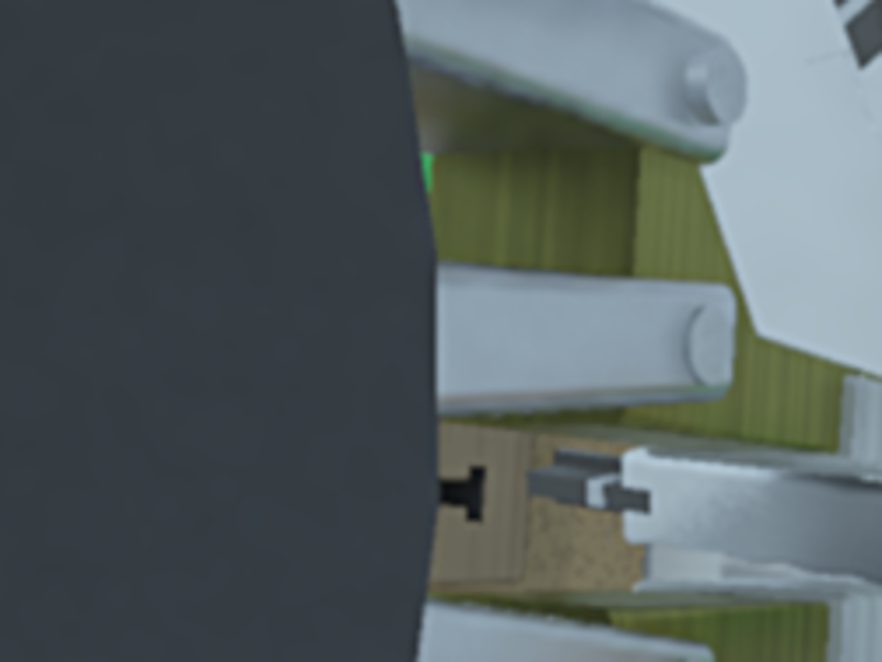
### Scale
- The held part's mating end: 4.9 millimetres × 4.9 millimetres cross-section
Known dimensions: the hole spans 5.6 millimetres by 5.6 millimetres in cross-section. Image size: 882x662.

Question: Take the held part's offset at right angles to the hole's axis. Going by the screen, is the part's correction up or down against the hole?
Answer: The correction is down on the screen.
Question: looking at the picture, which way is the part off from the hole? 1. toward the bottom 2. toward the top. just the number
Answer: 2
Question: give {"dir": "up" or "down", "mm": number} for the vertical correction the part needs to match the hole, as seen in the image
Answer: {"dir": "down", "mm": 1.9}
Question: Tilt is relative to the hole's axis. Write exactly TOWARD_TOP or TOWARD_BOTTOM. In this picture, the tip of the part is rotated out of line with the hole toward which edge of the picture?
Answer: TOWARD_TOP
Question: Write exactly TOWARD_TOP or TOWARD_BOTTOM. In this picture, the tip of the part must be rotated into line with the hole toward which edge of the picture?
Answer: TOWARD_BOTTOM
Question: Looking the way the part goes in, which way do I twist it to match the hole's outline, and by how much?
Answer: Clockwise, 12°
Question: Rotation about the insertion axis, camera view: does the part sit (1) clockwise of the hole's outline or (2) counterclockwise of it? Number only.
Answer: 2
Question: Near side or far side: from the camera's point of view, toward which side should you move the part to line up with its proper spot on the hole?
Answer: Far side
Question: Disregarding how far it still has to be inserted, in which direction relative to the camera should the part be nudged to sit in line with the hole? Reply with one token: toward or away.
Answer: away
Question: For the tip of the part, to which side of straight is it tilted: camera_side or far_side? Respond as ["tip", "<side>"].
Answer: ["tip", "camera_side"]
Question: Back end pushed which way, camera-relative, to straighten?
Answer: Toward the camera.
